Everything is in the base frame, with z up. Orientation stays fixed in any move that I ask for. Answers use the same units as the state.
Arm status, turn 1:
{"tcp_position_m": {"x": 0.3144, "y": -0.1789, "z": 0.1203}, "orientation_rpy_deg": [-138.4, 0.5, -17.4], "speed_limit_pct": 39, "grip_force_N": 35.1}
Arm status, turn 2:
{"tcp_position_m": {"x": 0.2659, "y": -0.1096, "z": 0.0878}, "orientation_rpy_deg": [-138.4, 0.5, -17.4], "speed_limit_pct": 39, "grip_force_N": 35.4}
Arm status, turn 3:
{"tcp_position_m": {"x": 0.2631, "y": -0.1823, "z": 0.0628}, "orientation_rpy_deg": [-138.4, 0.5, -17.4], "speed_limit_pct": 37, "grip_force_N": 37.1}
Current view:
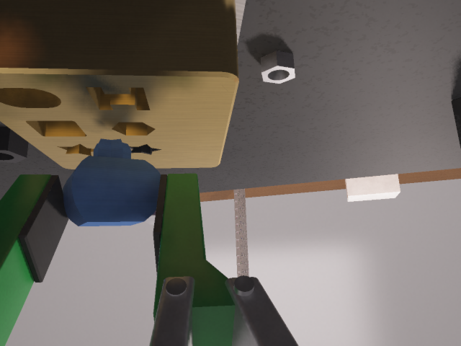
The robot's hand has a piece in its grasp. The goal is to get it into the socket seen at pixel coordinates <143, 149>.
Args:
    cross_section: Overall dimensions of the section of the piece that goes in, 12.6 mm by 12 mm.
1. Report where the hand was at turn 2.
{"x": 0.2659, "y": -0.1096, "z": 0.0878}

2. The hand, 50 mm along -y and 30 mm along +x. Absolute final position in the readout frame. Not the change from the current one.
{"x": 0.2931, "y": -0.2323, "z": 0.0628}

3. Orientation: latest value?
[-138.4, 0.5, -17.4]
